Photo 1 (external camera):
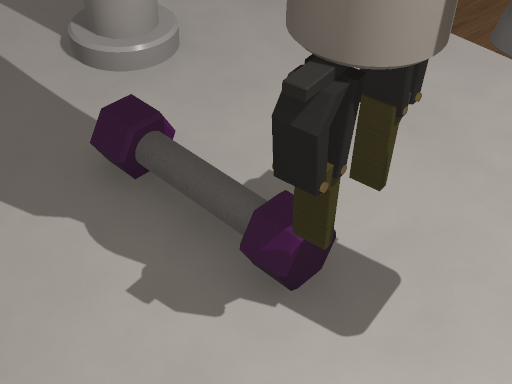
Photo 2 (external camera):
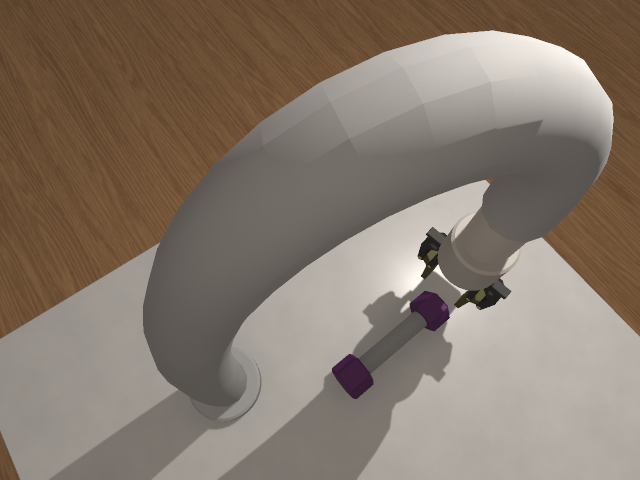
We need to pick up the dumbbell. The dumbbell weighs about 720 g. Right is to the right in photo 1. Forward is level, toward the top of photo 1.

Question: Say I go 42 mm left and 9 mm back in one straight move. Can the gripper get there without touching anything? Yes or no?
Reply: Yes
